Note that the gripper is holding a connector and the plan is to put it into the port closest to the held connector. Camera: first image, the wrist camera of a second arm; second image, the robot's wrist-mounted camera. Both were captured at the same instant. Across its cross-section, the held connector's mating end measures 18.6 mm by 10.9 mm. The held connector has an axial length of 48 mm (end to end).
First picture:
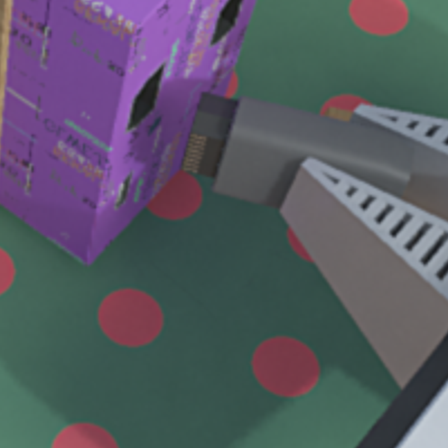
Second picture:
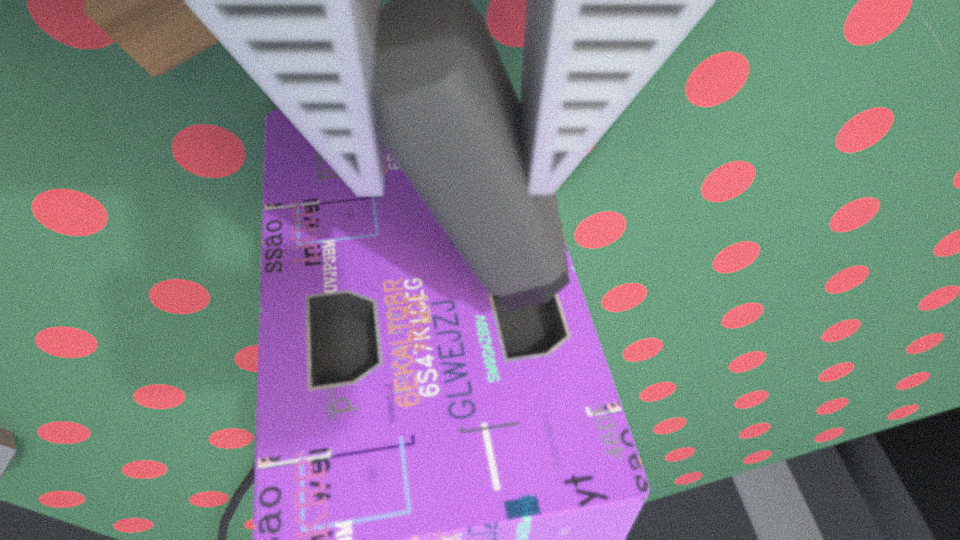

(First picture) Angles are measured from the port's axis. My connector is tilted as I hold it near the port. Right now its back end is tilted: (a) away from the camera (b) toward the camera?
a

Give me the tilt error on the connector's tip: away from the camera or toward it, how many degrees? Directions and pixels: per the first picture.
Toward the camera, 12°

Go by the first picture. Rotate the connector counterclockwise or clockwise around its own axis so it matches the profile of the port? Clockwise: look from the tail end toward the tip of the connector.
Counterclockwise

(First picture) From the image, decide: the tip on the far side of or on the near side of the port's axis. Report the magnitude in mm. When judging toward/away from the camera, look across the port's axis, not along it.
0 mm

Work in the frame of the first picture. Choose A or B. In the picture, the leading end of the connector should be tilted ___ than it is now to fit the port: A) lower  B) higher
B
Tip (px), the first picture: (189, 134)
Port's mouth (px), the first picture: (144, 100)
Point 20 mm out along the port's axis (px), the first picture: (214, 146)
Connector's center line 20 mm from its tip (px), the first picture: (275, 156)
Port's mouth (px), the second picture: (527, 310)
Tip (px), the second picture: (535, 259)
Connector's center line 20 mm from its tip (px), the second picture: (495, 186)
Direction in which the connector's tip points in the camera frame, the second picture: [0.36, 0.53, 0.77]
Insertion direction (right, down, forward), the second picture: [-0.01, 0.64, 0.77]
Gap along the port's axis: 14 mm
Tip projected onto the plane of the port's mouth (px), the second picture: (529, 306)
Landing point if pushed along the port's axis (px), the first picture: (142, 103)

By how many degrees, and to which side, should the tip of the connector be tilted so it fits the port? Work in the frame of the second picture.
21° to the left

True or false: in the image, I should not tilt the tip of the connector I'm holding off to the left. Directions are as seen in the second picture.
False
